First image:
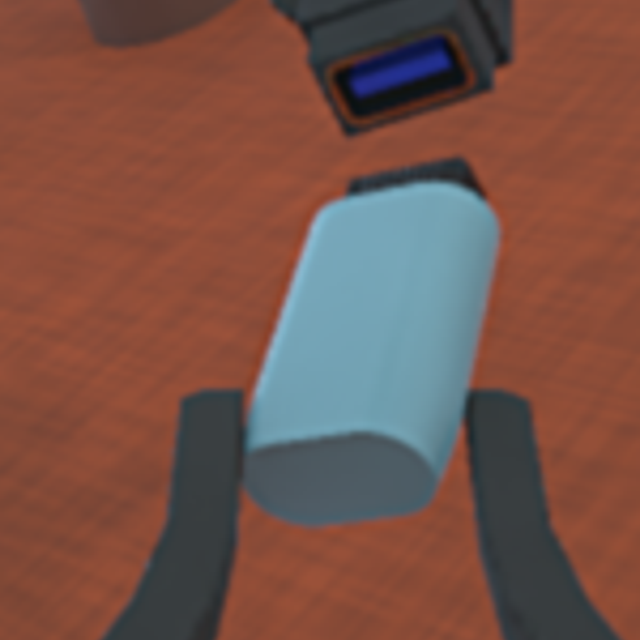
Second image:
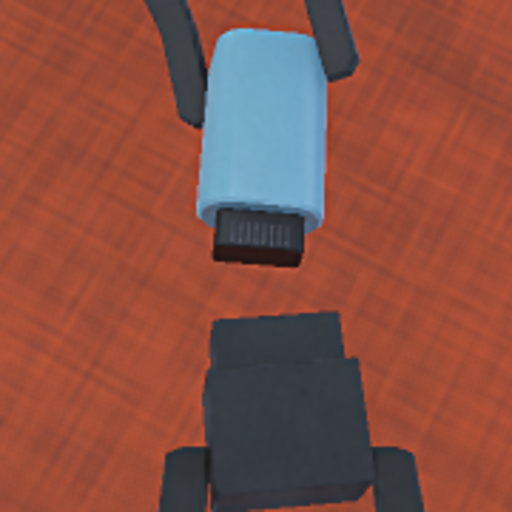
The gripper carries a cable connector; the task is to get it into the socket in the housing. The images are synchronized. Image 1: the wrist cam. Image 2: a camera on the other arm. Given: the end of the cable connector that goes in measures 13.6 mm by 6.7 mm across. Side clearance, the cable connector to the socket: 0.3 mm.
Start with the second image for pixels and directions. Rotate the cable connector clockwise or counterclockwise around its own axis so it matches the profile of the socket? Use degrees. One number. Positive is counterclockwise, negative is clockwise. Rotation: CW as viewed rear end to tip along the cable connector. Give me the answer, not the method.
0

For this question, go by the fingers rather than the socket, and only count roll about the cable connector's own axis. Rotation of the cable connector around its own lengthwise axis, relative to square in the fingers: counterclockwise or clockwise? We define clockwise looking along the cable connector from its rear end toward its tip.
counterclockwise

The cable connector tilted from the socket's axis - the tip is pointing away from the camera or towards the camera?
towards

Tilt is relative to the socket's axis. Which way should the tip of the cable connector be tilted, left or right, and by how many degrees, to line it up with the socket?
Right, 9 degrees

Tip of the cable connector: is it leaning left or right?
Left.

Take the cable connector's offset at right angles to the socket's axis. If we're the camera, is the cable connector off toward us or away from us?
away from us
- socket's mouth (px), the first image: (399, 77)
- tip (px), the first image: (417, 189)
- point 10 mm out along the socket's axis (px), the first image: (393, 128)
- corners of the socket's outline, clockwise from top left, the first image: (326, 70), (447, 30), (473, 84), (353, 123)
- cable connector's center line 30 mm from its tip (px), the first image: (356, 409)
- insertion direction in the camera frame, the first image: [0.10, -0.44, 0.89]
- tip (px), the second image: (257, 256)
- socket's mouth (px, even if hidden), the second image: (272, 326)
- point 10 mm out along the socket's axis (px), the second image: (264, 260)
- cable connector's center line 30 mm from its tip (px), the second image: (267, 89)
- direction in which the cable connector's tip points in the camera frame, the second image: [-0.05, 0.87, -0.50]
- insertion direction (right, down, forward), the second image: [0.10, 0.89, -0.44]
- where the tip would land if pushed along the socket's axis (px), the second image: (266, 339)
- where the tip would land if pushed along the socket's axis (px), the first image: (423, 121)
